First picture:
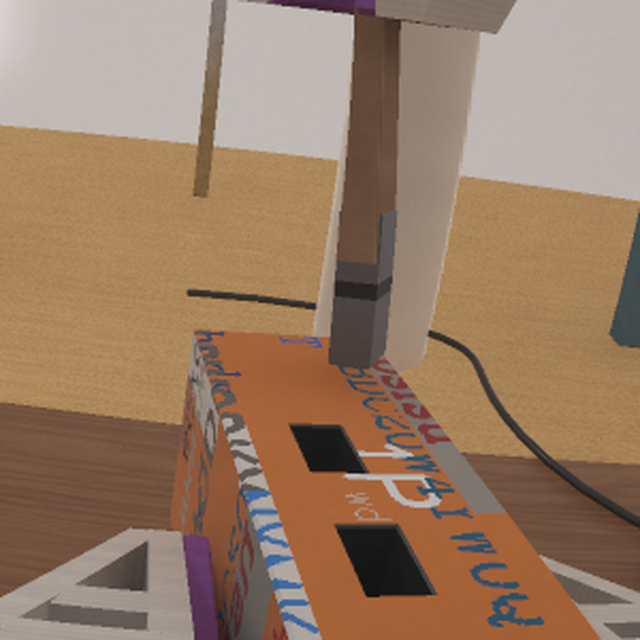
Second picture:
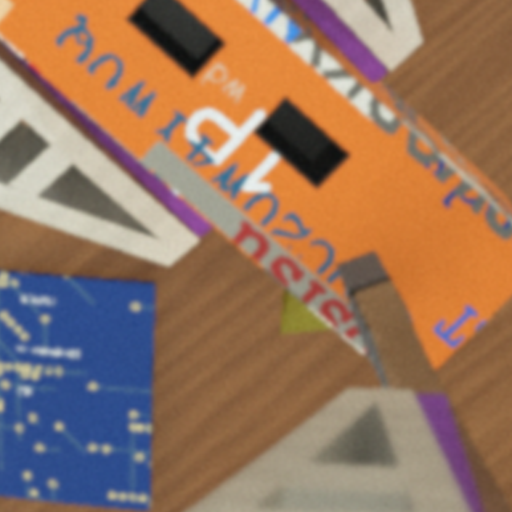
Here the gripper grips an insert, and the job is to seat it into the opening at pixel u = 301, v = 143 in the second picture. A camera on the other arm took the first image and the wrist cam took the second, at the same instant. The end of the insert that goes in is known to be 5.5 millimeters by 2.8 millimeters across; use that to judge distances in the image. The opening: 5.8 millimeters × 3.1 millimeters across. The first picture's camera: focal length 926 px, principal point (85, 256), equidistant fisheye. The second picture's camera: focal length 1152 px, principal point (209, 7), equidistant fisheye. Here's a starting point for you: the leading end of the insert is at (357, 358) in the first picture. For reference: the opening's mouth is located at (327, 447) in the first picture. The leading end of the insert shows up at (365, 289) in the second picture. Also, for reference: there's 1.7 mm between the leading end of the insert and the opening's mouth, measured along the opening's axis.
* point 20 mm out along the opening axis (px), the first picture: (382, 87)
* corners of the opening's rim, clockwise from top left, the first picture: (290, 424), (340, 426), (366, 472), (312, 470)
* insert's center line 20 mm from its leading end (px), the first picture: (377, 53)
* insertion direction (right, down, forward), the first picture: [-0.07, 0.96, 0.26]
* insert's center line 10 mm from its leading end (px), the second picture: (400, 359)
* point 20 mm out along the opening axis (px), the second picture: (317, 242)
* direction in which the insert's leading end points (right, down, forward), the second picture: [-0.09, -0.20, 0.98]
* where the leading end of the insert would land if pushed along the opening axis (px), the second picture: (363, 280)
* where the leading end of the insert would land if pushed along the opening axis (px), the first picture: (353, 381)
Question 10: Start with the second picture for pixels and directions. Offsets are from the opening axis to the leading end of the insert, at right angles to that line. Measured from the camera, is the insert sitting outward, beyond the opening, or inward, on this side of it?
Outward
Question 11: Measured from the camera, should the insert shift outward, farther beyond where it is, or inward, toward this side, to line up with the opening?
Inward
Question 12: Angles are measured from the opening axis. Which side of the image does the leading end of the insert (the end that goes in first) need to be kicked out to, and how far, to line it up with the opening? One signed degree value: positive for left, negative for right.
-6°
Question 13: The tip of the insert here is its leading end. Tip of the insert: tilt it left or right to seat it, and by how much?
Right by 6°
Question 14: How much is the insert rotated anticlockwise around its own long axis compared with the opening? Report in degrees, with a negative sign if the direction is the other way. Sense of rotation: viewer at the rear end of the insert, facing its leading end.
-29
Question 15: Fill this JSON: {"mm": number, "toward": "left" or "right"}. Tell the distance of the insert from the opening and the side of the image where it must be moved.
{"mm": 2.1, "toward": "left"}
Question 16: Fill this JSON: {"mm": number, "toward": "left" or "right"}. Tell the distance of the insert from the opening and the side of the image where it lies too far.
{"mm": 2.1, "toward": "right"}
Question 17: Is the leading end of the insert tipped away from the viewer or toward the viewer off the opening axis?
toward
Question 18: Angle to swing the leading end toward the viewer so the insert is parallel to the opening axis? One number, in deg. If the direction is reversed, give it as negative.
-6
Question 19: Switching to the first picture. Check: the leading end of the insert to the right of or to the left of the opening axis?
right
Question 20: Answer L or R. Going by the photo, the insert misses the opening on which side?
R
